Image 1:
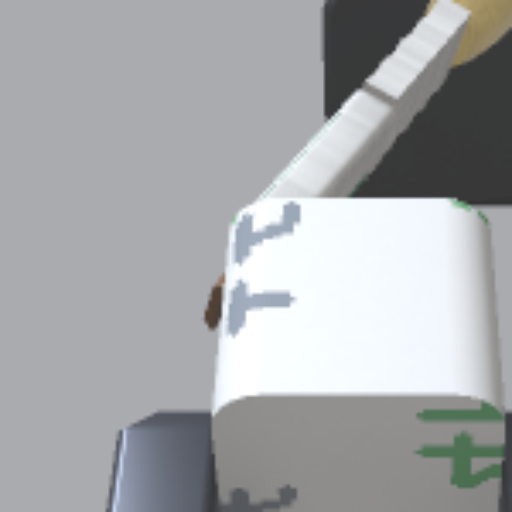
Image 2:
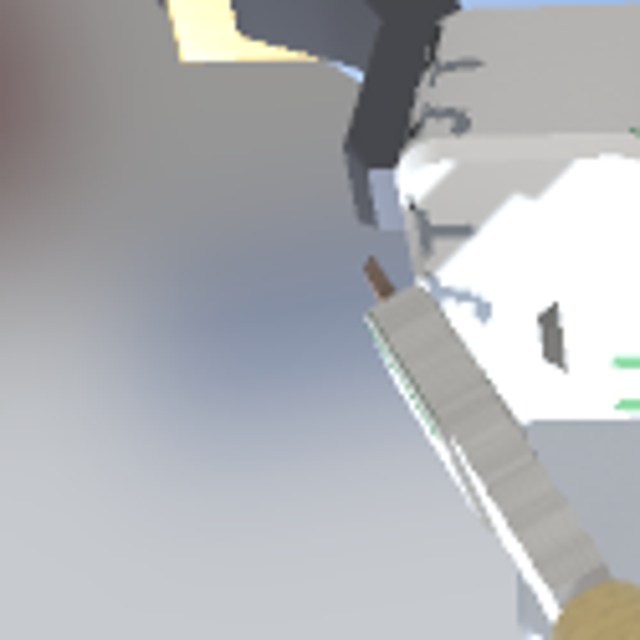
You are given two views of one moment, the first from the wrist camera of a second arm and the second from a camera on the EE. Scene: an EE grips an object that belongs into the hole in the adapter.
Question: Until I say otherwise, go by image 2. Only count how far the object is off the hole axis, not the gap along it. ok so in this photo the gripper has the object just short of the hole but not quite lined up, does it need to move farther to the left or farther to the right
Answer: farther to the right

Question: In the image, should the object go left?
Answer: No

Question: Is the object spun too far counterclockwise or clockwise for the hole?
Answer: Counterclockwise

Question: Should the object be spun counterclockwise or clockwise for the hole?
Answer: Clockwise

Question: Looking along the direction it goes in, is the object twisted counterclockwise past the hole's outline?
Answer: Yes.

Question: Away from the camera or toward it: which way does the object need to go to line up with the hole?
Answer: away

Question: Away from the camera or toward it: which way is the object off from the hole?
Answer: toward

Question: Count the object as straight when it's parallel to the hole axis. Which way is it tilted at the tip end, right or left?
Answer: left

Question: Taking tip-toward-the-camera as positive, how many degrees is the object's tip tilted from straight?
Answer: -18.9 degrees

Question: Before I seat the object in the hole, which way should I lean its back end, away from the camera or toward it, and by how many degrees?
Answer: Away from the camera, by 18.9 degrees.
